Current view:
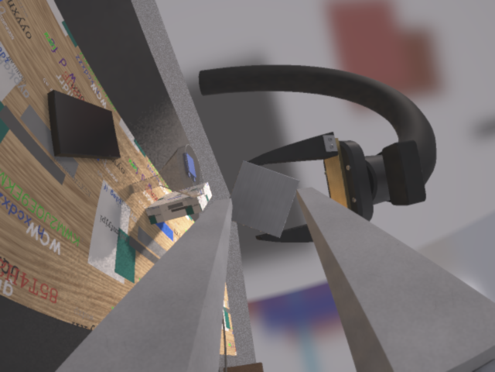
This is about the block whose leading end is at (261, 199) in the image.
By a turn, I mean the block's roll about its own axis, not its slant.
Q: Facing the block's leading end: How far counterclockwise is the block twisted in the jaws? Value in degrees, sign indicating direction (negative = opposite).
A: -29.0

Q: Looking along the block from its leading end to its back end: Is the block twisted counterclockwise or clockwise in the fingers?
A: Clockwise

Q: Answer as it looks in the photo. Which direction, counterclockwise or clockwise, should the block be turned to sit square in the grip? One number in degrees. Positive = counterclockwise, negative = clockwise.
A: 29.0

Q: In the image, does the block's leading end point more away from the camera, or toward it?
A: Toward

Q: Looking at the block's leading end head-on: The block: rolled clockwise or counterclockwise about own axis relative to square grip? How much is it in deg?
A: Clockwise, 29.0°
